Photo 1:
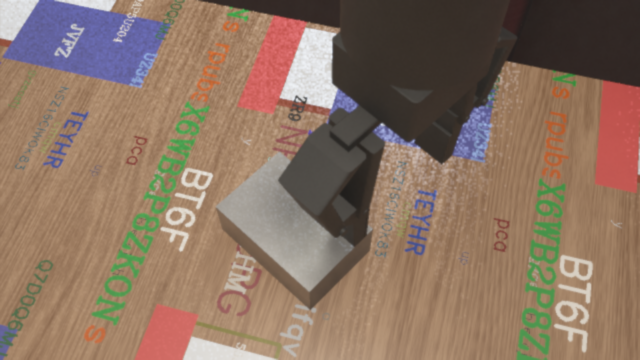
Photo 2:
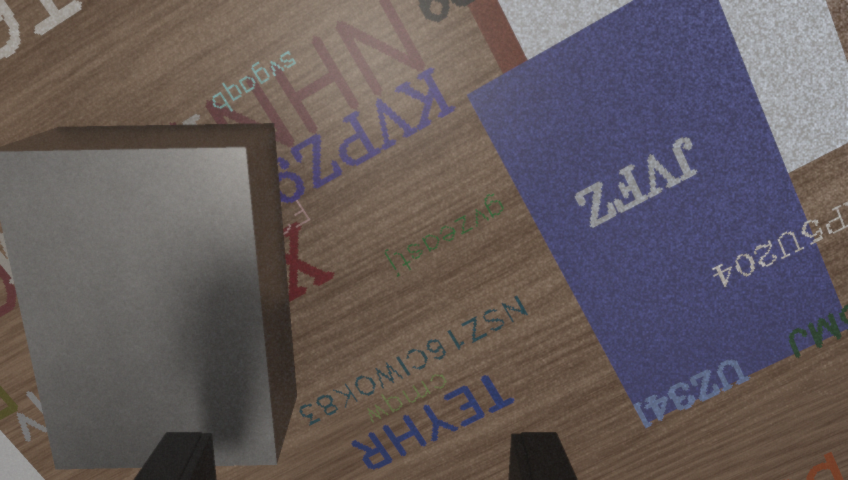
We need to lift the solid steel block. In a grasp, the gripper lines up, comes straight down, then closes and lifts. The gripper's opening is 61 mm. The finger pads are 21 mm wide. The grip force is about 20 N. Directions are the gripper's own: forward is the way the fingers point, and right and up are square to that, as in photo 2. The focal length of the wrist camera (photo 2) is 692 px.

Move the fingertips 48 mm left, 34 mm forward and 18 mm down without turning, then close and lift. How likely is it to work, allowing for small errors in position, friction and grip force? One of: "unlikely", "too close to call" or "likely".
unlikely

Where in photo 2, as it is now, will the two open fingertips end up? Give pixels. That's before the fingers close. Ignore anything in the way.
[72, 449] and [306, 449]
